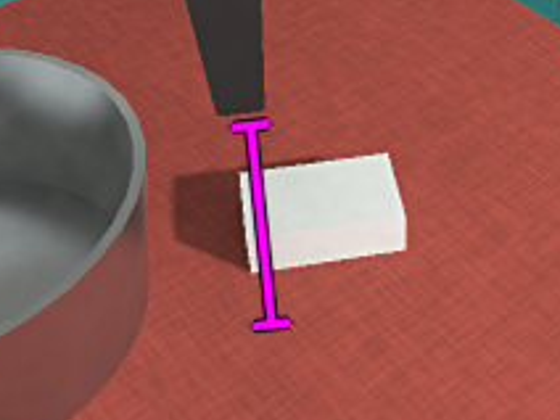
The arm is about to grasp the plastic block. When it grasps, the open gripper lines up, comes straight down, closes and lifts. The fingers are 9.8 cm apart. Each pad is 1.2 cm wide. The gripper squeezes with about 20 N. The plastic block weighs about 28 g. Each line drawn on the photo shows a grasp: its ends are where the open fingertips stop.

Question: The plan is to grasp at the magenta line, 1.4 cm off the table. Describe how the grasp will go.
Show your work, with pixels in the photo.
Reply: Open fingertips: (250, 125) and (271, 324)
Way in: clear.
The fingers overlap it by 0.4 cm from their tips.
Width at the pads: 3.2 cm
Once gripped, the pads press on it head-on.
Weight: about 28 g
Center of mass: (321, 211), 2.3 cm horizontally from the middle of where it's gripped
The pads can hold that.
Answer: It's held firmly, and lifts cleanly.
